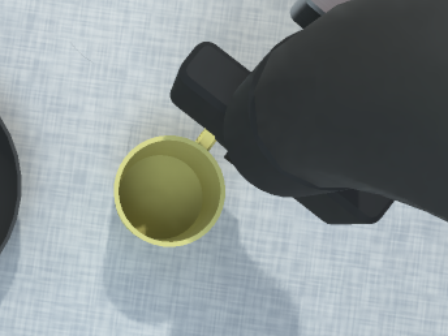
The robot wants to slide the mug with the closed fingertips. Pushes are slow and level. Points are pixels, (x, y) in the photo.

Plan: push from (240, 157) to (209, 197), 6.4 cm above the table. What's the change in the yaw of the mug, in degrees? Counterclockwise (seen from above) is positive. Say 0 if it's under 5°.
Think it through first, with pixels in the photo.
In the photo, it goes mostly down.
The center of mass is at (168, 189). Projected to the push's height, it's at (171, 186).
The push's line passes right of the center of mass.
Pushing down, right of the center of mass, turns it clockwise.
Answer: -18
